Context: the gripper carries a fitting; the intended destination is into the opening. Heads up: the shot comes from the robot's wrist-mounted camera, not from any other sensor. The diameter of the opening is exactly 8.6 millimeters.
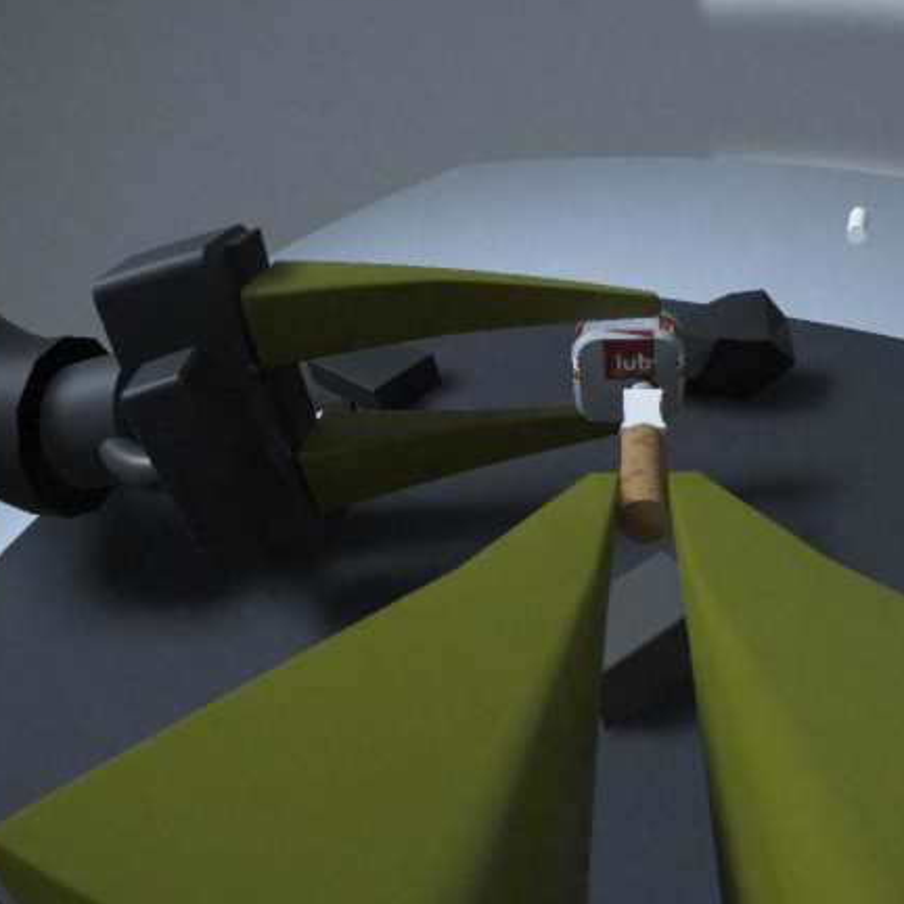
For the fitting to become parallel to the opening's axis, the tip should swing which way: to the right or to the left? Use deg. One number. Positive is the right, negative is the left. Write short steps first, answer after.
Tip at (643, 393)
50 mm back along its center line: (643, 477)
If it were straight, that would be at (645, 510)
The difference has a component of 0.9 px to the left
At about 4.5 px/mm, that's 0.9 / 4.5 = 0.2 mm
Its rear end leans asin(0.2 / 50) = 0° that way
Answer: 0
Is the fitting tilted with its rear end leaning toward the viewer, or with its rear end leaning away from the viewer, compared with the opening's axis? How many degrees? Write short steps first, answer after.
If it were straight, the fitting would be seen about 32° from end-on
It's seen about 21° from end-on
Its rear end leans 32 - 21 = 11° toward the viewer, so its tip points away from the viewer
Answer: toward, 11°
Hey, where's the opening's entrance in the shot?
(644, 391)
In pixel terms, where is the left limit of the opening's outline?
(630, 391)
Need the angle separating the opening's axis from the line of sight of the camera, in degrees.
32°
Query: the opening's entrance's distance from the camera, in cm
18.5 cm
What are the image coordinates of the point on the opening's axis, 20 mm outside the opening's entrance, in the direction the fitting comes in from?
(645, 429)
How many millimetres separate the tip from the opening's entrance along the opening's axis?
5.8 mm
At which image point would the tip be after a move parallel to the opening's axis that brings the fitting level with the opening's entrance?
(643, 383)
